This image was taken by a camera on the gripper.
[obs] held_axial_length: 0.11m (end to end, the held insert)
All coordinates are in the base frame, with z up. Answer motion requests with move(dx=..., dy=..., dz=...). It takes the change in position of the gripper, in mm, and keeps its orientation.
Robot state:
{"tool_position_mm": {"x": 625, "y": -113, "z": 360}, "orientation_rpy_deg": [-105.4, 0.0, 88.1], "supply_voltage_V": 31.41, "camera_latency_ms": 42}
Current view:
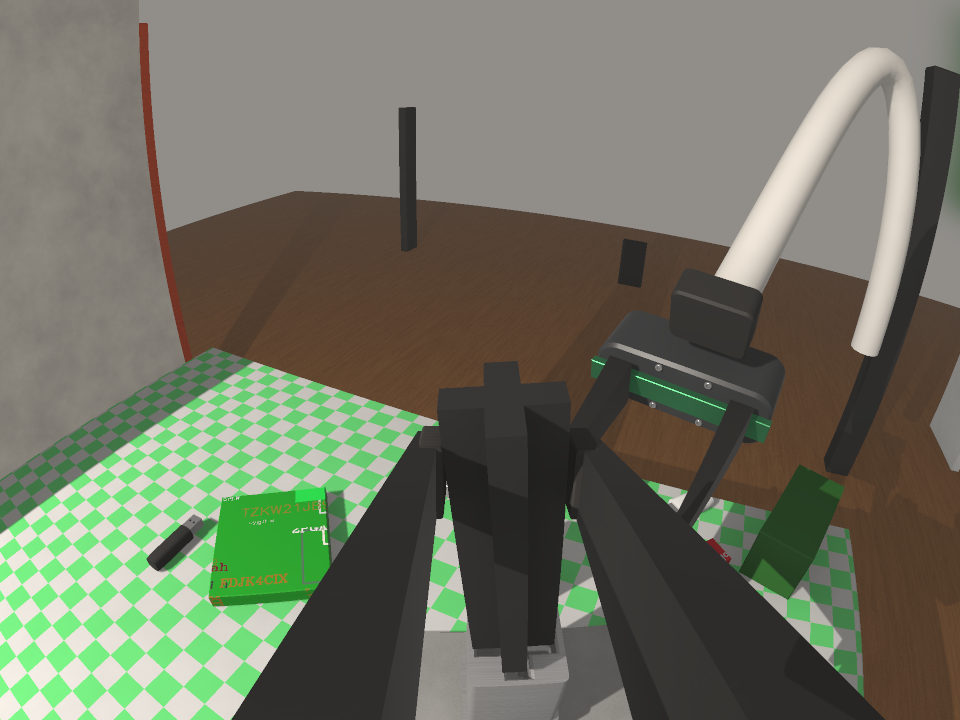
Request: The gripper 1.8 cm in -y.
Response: move(dx=0, dy=-18, dz=0)
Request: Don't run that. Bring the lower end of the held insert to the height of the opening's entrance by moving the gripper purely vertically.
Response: move(dx=0, dy=0, dz=-5)
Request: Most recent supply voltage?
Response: 31.41 V
